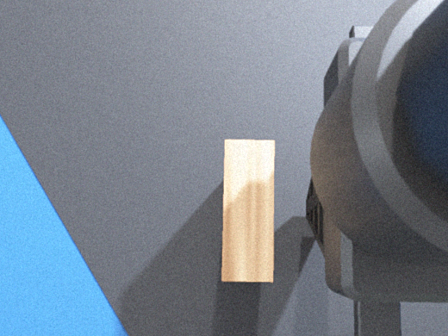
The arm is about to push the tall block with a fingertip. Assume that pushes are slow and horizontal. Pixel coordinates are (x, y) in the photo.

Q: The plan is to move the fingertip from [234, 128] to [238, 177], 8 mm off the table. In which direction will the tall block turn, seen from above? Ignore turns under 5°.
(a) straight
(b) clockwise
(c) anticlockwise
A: a
